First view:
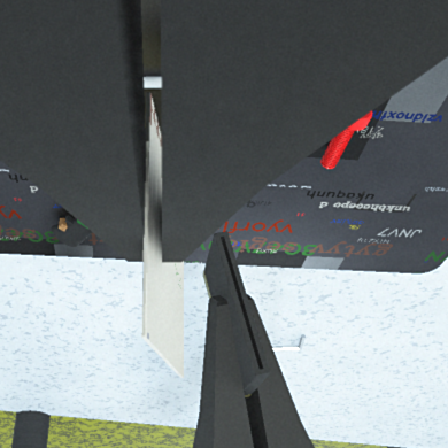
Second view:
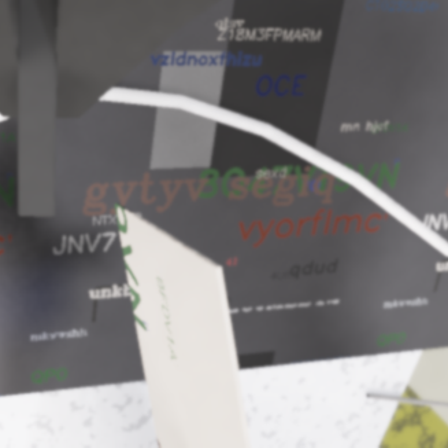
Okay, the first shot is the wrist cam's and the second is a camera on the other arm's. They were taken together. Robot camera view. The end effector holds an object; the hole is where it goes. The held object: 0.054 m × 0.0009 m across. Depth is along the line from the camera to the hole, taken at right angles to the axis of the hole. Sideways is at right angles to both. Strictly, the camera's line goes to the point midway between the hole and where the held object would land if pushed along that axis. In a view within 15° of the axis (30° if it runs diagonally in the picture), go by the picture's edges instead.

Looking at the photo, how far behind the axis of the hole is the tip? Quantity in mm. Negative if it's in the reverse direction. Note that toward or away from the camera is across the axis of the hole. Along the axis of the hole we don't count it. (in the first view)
-13.4
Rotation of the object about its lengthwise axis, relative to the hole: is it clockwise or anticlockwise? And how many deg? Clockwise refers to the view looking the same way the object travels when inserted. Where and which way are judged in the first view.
Clockwise, 13°
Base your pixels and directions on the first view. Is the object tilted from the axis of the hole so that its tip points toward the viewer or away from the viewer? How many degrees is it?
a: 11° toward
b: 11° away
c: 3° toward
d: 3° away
b
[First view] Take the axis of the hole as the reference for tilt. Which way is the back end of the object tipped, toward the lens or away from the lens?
Toward the lens
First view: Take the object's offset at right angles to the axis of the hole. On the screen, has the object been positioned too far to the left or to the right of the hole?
It has been positioned too far to the left.
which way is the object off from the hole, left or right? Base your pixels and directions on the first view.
left
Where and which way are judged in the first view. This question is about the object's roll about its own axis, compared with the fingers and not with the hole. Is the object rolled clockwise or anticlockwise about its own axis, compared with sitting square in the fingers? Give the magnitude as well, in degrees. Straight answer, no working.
0°
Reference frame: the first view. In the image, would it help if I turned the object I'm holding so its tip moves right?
No
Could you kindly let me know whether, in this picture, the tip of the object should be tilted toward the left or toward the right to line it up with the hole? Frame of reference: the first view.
The tip should be tilted toward the left.
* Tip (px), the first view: (182, 299)
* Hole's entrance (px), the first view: (240, 299)
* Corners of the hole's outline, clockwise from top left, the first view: (220, 238), (224, 238), (262, 366), (258, 367)
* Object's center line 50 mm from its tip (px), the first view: (166, 257)
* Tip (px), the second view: (157, 228)
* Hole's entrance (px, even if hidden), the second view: (40, 164)
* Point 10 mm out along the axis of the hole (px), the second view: (39, 212)
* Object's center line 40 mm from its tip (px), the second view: (189, 413)
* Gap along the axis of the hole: 12.9 mm
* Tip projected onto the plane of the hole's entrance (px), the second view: (159, 166)
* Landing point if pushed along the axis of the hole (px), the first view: (179, 312)
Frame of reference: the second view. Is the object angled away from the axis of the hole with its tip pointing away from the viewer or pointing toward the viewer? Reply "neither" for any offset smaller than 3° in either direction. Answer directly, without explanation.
Away
